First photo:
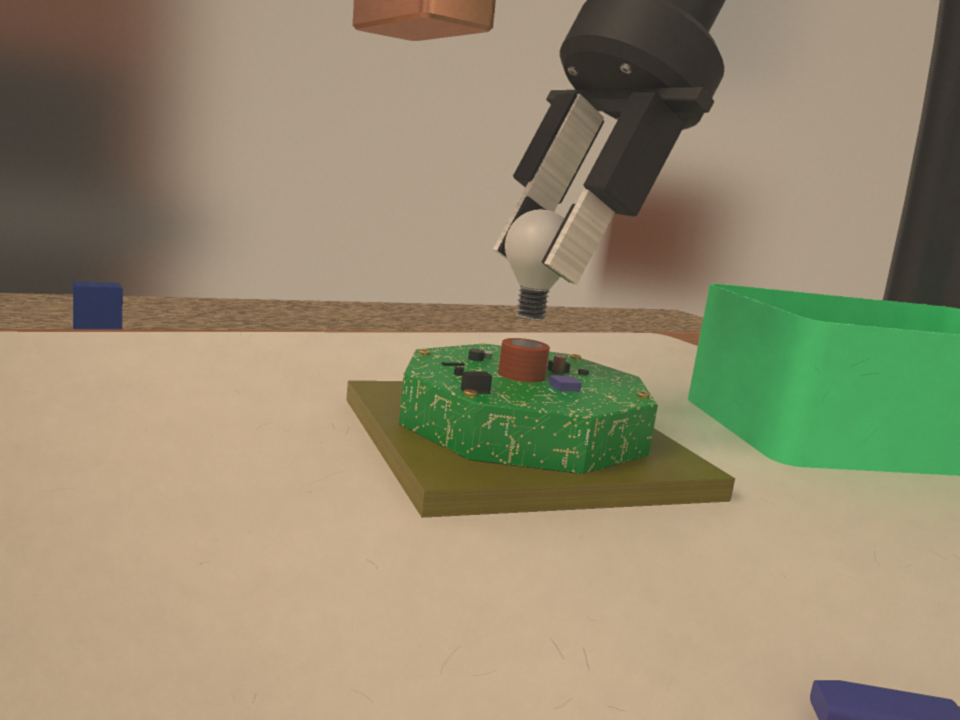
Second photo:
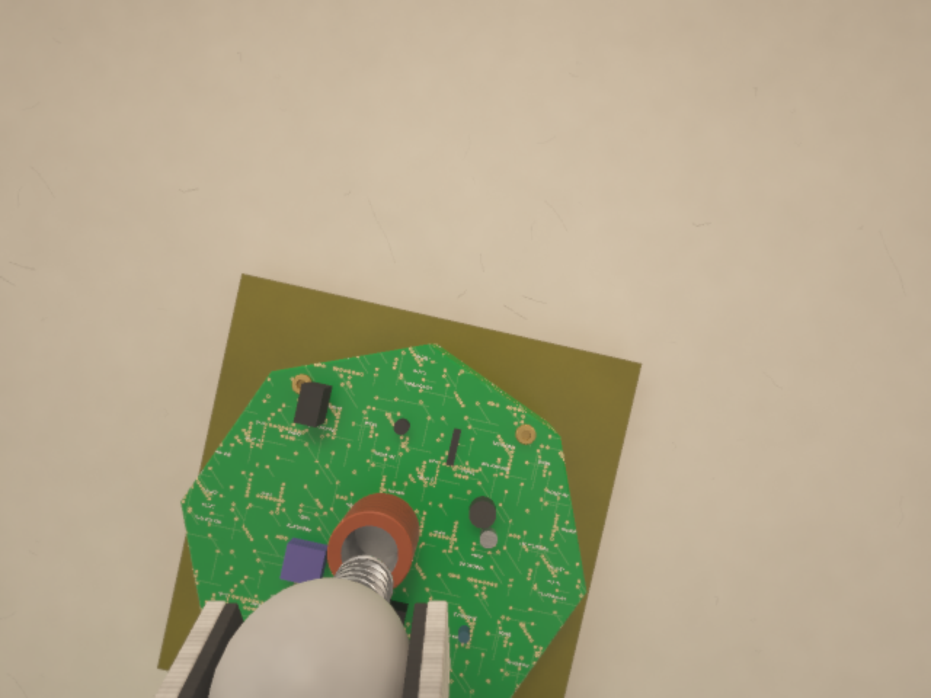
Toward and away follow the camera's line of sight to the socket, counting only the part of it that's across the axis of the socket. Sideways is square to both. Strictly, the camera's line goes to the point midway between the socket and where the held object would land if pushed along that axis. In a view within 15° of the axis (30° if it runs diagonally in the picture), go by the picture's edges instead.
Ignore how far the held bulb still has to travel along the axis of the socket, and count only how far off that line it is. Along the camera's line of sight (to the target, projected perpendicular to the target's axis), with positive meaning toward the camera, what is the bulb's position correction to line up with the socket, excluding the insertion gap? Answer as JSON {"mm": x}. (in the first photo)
{"mm": 2.1}
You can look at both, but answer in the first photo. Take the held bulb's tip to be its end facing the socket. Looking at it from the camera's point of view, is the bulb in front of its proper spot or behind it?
behind
